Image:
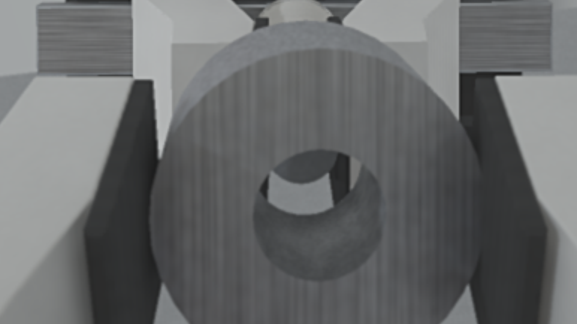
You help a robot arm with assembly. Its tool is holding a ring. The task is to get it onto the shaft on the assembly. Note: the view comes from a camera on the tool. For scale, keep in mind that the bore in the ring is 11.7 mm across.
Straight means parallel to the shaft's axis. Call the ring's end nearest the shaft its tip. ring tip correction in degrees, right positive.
3

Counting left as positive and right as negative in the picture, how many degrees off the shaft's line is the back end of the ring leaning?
-3°
